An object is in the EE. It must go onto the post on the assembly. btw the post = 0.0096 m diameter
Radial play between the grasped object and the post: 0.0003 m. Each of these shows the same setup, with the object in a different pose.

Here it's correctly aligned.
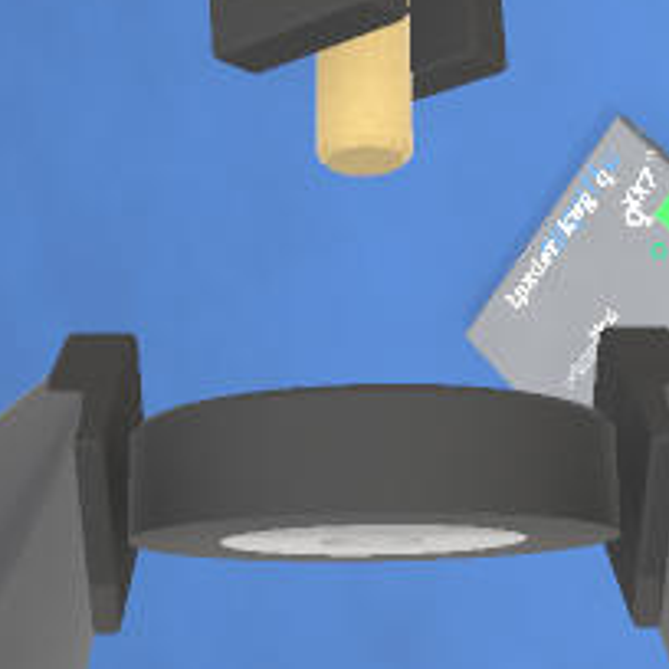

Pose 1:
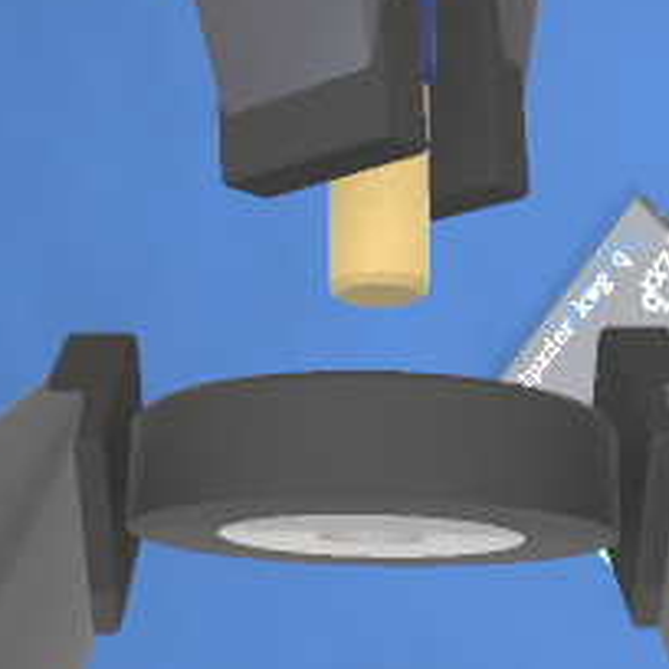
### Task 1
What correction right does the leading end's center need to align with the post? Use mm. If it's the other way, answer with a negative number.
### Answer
0.6
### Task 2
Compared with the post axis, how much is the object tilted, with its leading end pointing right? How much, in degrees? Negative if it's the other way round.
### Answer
1.1
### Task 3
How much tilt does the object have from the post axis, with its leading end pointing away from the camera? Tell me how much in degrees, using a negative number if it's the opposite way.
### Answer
1.1
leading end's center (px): x=372, y=430
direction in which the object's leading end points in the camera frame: [0.03, -0.97, 0.24]

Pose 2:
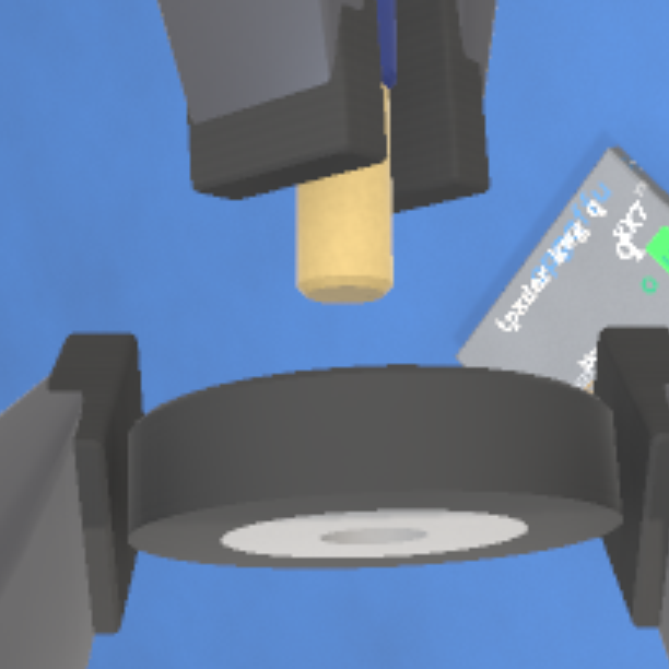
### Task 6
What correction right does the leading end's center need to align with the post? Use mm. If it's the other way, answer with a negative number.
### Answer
-2.1
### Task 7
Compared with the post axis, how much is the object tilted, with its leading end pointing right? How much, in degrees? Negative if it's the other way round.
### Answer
-1.4
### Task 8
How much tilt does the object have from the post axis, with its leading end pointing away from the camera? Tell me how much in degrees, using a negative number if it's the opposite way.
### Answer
5.8
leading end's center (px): x=369, y=428
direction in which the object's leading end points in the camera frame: [-0.03, -0.97, 0.26]

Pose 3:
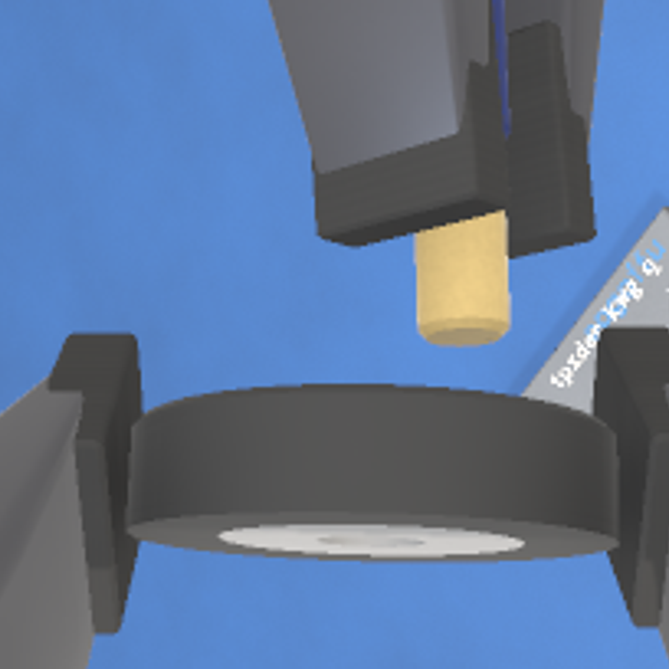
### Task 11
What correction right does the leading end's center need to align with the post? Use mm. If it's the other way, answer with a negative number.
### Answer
9.3
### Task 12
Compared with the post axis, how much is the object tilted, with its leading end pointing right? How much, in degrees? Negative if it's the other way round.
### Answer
2.3
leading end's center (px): x=372, y=433
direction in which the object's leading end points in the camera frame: [0.03, -0.98, 0.21]

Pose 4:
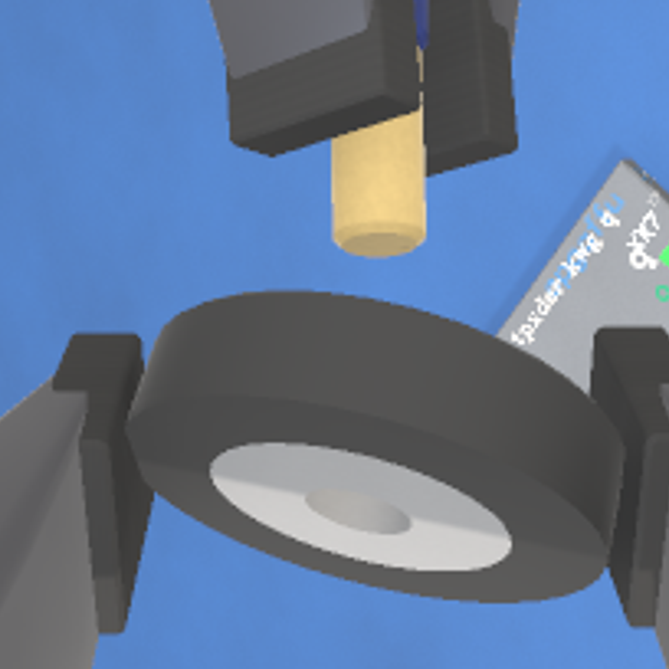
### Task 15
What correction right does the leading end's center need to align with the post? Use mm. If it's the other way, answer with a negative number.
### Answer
-0.2
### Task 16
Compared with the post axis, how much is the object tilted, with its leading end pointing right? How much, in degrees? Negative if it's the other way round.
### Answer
15.0
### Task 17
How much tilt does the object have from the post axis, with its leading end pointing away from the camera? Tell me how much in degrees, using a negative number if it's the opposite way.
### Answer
13.2
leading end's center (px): x=385, y=413
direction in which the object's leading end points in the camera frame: [0.26, -0.88, 0.40]

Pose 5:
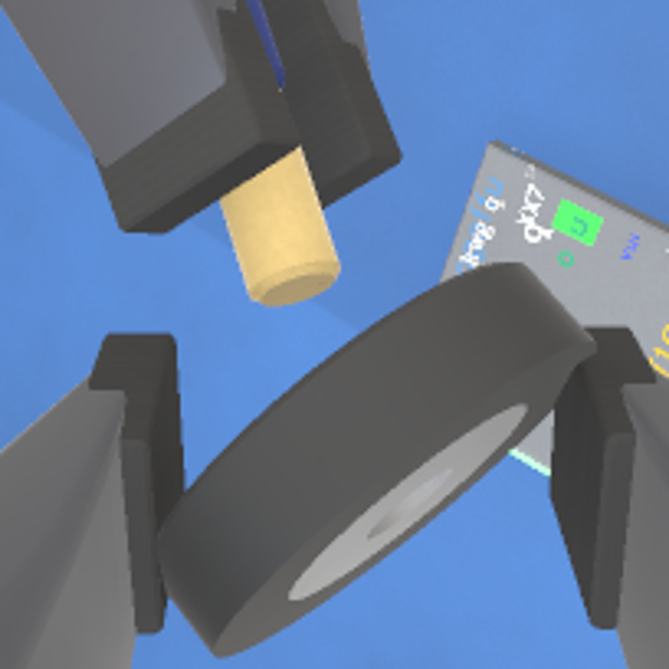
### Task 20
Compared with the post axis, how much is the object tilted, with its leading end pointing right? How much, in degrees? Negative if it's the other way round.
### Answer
-20.8
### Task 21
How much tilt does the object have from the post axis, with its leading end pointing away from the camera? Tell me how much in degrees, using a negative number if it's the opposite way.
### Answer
0.9
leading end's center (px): x=340, y=420
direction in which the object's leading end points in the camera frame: [-0.62, -0.75, 0.24]

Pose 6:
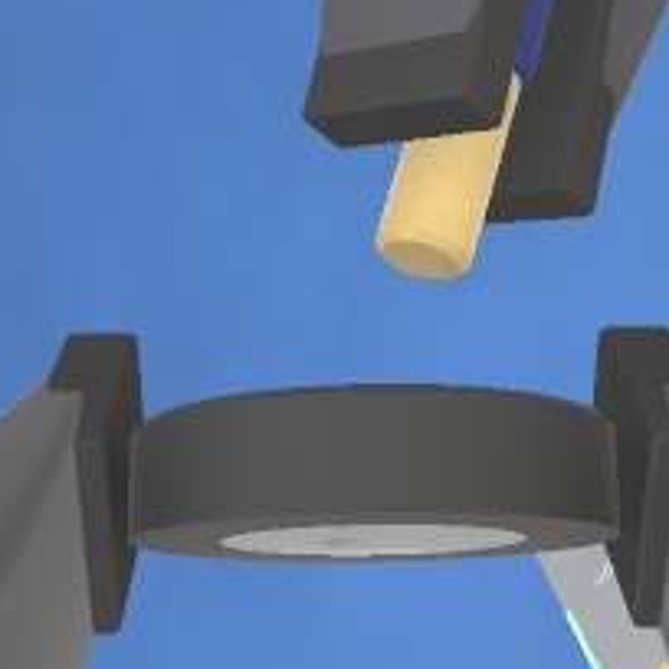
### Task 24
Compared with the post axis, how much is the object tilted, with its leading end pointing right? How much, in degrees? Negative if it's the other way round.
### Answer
-17.1
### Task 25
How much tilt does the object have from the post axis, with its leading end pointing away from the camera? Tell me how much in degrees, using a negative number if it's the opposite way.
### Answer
-5.9
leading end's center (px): x=370, y=433
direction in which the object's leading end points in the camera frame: [-0.01, -0.98, 0.21]

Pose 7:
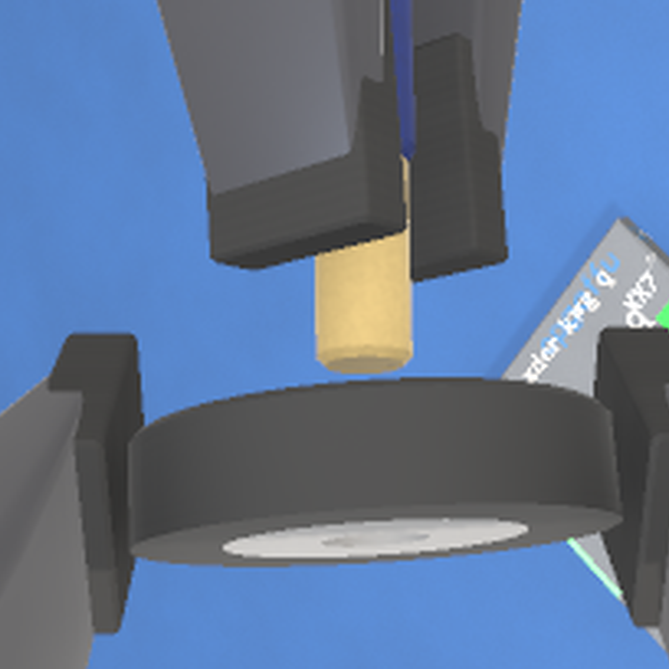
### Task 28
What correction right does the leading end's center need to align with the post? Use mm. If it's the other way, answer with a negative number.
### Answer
-0.2
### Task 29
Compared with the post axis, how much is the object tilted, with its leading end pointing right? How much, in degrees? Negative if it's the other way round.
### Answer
-2.7
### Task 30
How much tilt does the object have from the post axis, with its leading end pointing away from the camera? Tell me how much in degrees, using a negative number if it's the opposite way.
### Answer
0.6
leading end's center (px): x=367, y=432
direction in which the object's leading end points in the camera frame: [-0.06, -0.97, 0.22]
